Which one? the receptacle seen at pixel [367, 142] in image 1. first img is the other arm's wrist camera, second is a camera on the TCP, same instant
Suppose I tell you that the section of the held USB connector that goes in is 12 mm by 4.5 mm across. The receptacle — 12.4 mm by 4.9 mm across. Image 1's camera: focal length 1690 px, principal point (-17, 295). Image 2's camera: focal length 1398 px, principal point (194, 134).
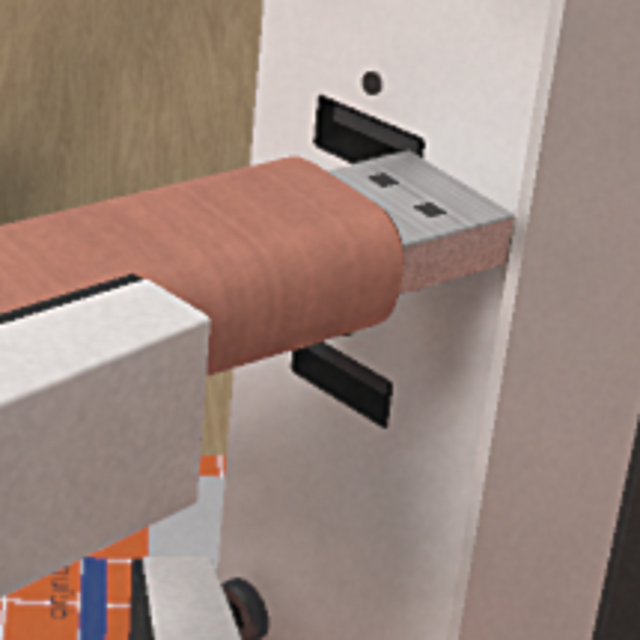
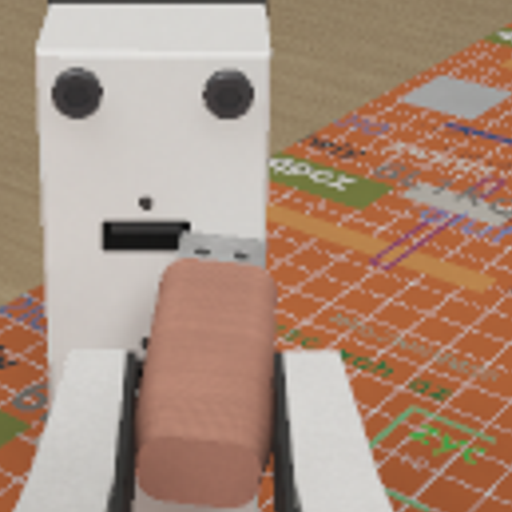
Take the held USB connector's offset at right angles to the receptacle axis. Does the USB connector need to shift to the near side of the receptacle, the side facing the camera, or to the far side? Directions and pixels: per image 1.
far
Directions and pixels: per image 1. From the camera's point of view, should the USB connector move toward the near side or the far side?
Toward the far side.
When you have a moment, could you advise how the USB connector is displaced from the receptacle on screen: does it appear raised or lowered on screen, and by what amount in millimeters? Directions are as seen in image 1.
Lowered, 6.9 mm
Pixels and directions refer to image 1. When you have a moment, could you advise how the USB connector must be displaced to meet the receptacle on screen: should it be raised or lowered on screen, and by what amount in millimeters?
Raised, 6.9 mm
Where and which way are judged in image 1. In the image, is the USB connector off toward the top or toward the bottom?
Bottom
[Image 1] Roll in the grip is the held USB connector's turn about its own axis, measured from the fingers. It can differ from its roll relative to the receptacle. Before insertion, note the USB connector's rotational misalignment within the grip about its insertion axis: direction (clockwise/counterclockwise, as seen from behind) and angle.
Clockwise, 5°
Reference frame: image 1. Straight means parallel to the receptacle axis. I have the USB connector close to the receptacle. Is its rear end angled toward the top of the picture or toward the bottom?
Top
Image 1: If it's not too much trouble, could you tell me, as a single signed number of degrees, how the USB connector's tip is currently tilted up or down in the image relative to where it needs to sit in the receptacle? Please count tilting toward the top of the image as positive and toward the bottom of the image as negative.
-2°
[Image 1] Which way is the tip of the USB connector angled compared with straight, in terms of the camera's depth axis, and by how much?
Toward the camera, 3°
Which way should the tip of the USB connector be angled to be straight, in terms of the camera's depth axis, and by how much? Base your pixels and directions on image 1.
Away from the camera, 3°
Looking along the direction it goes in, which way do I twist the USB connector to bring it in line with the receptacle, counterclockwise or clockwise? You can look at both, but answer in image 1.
Twist it 5° counterclockwise.
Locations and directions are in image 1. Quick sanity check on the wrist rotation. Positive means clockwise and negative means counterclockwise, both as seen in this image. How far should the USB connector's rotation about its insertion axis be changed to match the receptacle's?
-5°
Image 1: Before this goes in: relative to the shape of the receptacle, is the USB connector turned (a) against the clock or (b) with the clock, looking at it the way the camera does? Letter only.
b
